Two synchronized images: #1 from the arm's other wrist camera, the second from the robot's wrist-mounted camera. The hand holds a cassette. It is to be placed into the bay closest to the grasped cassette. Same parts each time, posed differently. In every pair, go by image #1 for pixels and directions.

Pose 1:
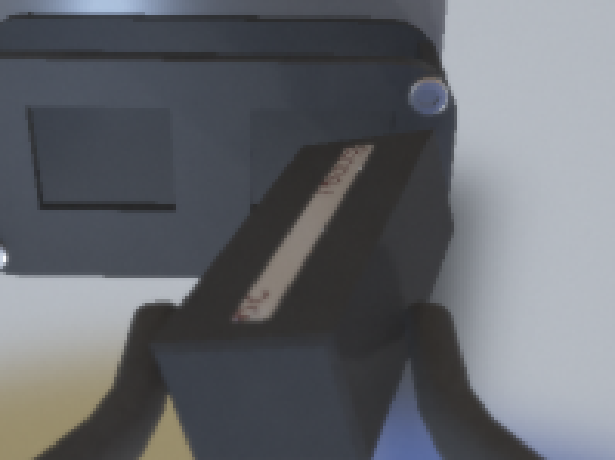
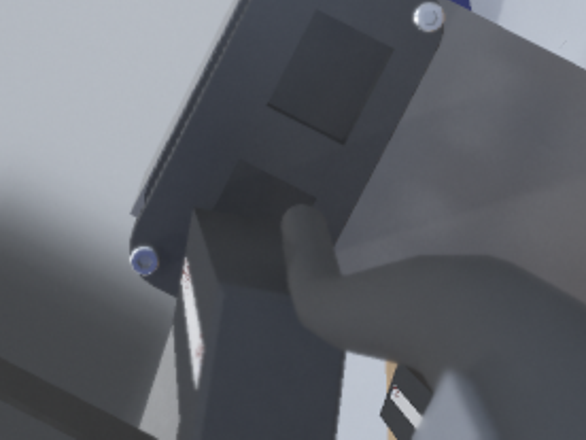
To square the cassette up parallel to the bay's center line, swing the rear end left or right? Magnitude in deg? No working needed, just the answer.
Right, 17°
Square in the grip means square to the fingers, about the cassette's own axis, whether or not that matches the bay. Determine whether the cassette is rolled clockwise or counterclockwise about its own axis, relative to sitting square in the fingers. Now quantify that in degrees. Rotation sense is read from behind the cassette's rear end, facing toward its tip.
Counterclockwise, 15°
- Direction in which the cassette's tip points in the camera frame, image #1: [0.30, -0.47, 0.83]

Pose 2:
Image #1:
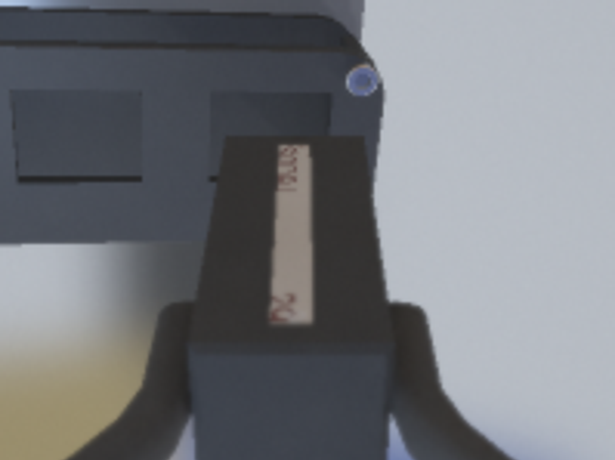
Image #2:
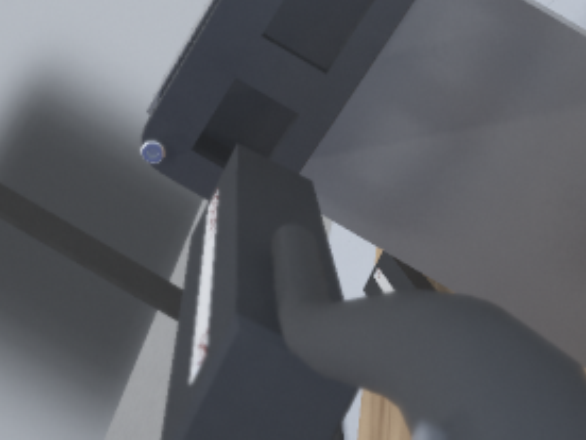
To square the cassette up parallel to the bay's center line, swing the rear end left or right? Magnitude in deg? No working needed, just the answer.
Right, 9°
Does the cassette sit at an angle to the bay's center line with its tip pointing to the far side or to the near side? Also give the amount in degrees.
Far side, 3°
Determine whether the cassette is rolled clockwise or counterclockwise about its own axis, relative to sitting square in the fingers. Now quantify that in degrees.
0°
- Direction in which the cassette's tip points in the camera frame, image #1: [0.00, -0.48, 0.88]
